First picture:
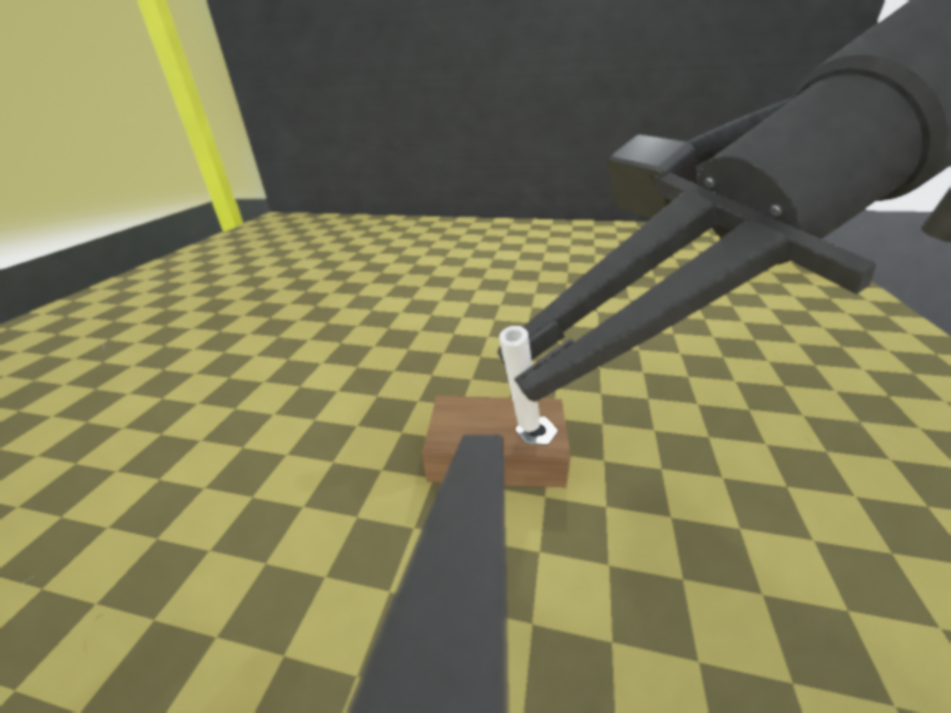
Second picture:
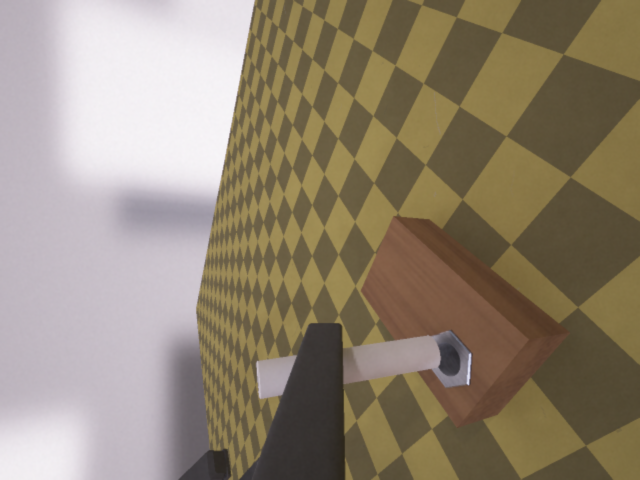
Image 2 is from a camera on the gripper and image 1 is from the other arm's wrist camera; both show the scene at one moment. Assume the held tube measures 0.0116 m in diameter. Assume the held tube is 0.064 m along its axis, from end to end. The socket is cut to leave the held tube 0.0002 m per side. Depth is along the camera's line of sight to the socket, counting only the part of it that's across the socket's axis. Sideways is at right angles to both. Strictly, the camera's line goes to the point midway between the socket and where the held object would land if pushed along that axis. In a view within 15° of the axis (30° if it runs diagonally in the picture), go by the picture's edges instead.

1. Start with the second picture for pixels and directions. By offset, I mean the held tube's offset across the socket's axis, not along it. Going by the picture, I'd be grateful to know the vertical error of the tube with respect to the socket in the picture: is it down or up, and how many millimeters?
Up, 4 mm

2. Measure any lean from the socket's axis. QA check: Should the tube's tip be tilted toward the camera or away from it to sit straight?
The tip should be tilted 14.9° away from the camera.

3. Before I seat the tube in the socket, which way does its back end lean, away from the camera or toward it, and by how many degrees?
Away from the camera, by 14.9 degrees.

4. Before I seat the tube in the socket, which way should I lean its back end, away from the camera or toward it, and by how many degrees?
Toward the camera, by 14.9 degrees.

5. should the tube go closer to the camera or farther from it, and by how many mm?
closer to the camera, 2 mm

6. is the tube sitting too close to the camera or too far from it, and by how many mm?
too far from the camera, 2 mm
